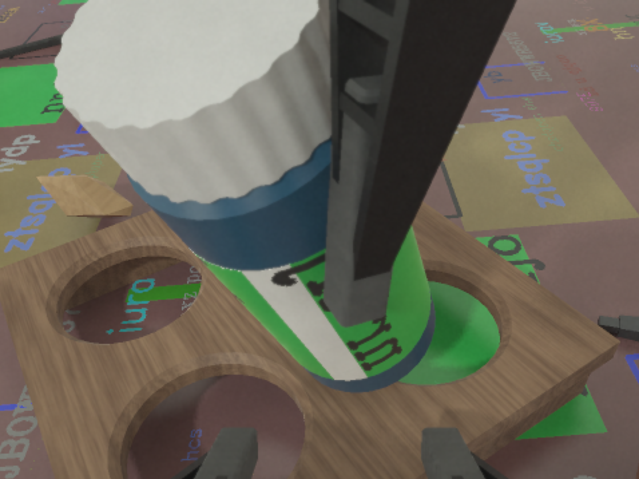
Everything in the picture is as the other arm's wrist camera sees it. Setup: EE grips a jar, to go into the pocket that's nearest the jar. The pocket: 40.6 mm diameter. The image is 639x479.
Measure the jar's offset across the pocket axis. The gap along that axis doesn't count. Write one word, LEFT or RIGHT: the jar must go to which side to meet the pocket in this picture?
RIGHT
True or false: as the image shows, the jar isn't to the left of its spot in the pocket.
False
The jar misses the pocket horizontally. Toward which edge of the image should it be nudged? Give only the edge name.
right
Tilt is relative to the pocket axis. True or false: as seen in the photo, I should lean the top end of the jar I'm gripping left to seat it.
False
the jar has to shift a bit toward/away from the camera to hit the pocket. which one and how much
away, 9.2 mm
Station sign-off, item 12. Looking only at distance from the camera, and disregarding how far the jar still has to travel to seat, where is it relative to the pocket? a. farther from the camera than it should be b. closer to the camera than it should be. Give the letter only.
b
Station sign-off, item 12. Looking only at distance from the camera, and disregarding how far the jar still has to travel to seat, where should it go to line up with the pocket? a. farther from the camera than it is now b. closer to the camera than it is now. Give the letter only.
a
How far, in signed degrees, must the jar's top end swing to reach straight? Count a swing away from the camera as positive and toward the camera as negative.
+18.6°
